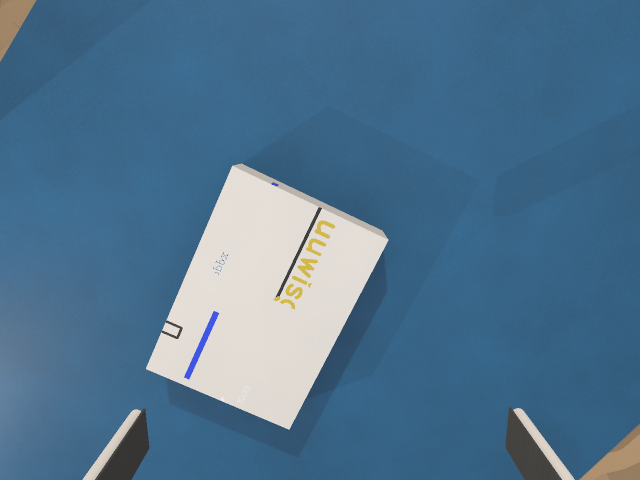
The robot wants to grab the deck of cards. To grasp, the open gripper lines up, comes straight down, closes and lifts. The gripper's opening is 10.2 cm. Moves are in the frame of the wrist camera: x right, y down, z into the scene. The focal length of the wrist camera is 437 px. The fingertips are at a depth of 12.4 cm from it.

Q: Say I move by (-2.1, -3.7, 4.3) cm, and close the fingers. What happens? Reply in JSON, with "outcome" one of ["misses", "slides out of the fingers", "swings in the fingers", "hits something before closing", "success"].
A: {"outcome": "success"}

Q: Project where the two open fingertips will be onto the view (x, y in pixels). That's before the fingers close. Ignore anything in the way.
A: (136, 282) and (403, 280)
